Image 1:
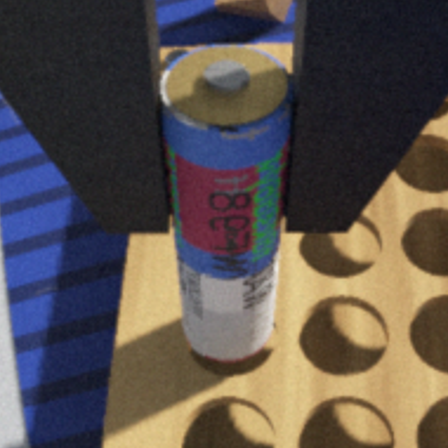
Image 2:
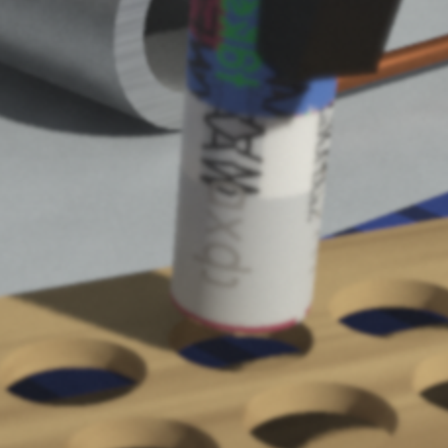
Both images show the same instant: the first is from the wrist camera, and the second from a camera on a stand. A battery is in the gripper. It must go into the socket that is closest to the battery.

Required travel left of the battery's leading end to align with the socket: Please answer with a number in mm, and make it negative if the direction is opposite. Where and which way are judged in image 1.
-0.3
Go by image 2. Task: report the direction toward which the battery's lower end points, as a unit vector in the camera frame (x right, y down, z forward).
[-0.09, 0.83, 0.56]
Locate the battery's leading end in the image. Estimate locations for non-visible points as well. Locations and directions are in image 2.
(240, 300)
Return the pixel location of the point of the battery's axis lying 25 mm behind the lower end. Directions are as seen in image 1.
(227, 227)
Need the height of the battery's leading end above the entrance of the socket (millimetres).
4.2
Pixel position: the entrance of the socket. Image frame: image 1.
(231, 335)
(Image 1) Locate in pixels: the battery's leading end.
(227, 323)
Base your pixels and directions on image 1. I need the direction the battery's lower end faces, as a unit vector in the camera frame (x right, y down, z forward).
[0.01, 0.55, 0.83]
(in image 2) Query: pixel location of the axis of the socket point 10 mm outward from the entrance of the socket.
(242, 249)
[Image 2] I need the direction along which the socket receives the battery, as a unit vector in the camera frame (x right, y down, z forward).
[-0.01, 0.86, 0.51]
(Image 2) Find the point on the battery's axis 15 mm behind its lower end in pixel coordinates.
(252, 165)
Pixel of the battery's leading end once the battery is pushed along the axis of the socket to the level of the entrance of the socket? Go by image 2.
(240, 337)
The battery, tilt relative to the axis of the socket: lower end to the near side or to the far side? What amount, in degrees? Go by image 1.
1.5° to the near side
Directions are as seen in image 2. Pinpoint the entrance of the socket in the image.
(241, 338)
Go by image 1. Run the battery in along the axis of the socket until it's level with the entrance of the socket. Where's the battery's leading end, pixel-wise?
(230, 335)
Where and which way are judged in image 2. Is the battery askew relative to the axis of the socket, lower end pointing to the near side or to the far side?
Far side
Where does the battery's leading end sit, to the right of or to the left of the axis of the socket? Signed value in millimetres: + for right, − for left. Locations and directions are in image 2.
-0.1
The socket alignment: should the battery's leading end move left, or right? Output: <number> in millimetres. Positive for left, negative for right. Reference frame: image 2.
-0.1
